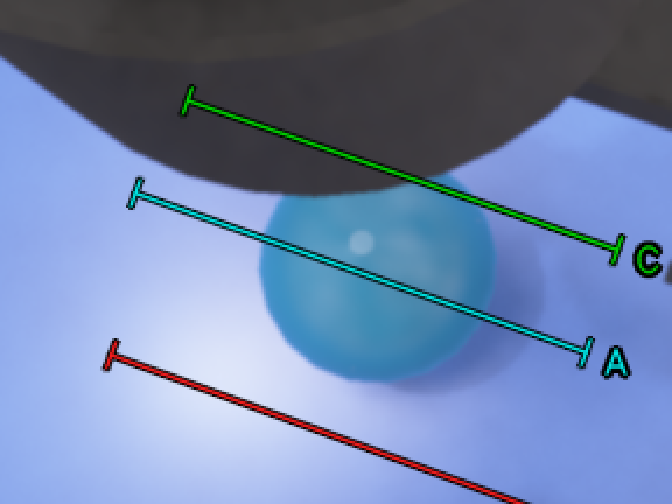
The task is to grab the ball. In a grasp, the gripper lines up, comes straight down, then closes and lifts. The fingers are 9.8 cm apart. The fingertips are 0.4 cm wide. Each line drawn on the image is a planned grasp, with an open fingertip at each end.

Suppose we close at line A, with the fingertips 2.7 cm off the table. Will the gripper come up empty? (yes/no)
no
